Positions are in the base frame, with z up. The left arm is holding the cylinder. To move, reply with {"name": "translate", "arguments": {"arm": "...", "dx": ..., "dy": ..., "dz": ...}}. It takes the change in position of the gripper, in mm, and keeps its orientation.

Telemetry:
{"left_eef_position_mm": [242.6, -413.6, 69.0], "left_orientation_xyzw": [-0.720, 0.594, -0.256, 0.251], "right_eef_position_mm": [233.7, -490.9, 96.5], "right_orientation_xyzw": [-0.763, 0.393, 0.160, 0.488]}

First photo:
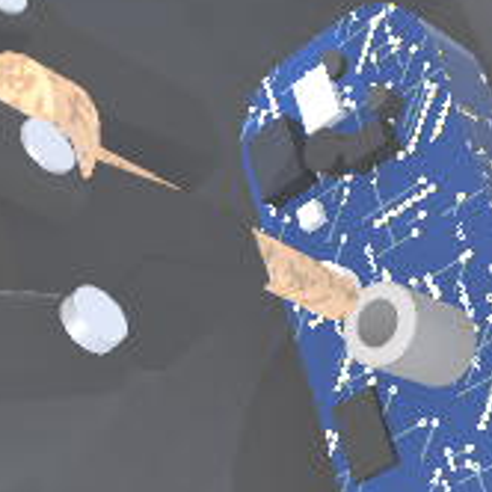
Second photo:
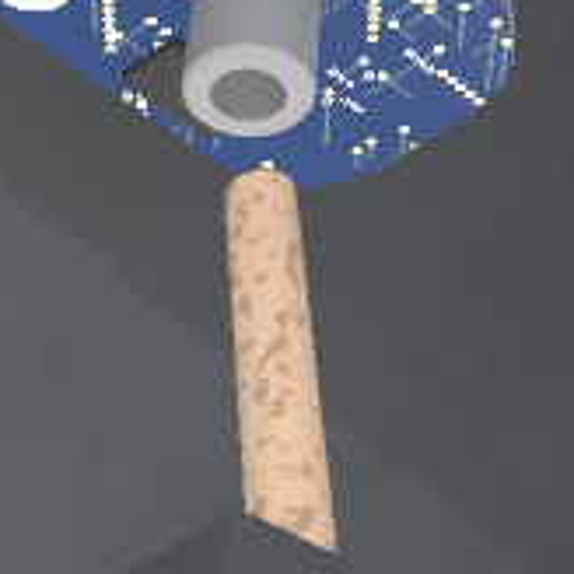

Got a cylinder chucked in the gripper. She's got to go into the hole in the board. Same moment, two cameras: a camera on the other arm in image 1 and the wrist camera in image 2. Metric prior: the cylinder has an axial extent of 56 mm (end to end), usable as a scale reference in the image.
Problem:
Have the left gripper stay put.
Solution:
{"name": "translate", "arguments": {"arm": "left", "dx": 0.0, "dy": 0.0, "dz": 0.0}}
